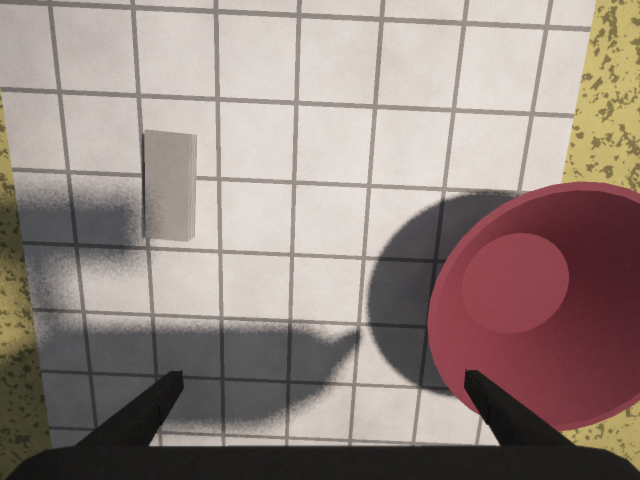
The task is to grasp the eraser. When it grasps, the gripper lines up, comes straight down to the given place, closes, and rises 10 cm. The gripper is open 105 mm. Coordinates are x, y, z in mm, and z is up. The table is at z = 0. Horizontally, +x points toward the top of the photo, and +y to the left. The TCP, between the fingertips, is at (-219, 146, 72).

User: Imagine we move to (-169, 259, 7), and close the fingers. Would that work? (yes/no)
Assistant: no
